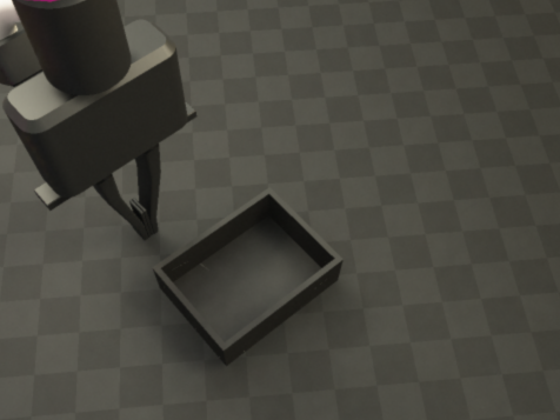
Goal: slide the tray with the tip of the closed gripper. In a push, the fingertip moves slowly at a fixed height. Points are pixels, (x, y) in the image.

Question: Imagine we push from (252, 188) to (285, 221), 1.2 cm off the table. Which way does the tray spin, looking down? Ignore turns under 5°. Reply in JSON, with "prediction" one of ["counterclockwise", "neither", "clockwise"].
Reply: {"prediction": "clockwise"}
